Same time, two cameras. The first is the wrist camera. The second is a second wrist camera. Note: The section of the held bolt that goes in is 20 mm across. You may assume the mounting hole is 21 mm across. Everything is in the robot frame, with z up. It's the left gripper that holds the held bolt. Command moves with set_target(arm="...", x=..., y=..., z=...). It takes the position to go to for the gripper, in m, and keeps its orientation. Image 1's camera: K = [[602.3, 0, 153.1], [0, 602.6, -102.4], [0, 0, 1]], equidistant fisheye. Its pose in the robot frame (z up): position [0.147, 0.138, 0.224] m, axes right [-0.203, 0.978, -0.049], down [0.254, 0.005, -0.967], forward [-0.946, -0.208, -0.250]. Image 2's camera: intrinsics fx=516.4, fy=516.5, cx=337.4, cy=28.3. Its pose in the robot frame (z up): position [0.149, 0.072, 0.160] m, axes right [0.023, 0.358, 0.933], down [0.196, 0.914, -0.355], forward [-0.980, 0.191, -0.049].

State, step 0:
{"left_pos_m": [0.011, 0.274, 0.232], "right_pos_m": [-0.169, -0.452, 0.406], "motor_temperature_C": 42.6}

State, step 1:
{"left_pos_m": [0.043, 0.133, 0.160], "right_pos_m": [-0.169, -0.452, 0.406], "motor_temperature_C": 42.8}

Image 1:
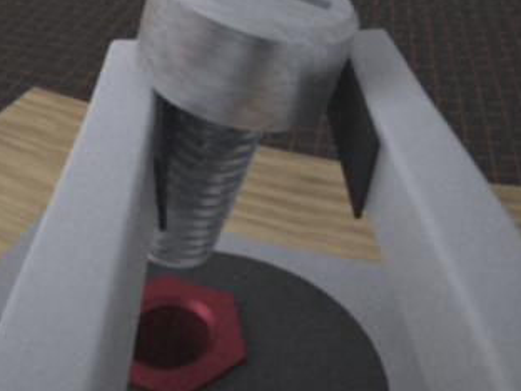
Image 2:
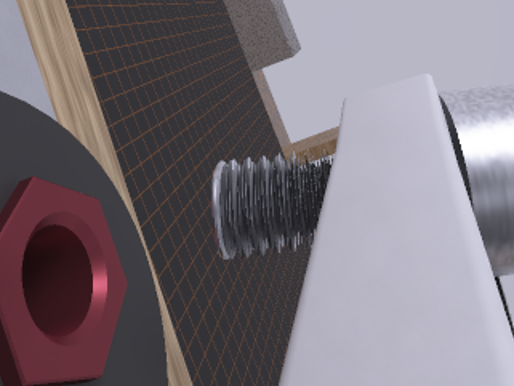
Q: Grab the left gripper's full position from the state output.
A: [0.043, 0.133, 0.160]
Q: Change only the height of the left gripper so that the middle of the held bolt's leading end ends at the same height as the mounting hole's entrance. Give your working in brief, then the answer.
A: Now at [0.043, 0.133, 0.160]
Move by [0.000, 0.000, -0.031]
x: 0.043 + 0.000 = 0.043
y: 0.133 + 0.000 = 0.133
z: 0.160 - 0.031 = 0.129
=> set_target(arm="left", x=0.043, y=0.133, z=0.129)
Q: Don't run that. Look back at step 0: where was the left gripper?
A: [0.011, 0.274, 0.232]
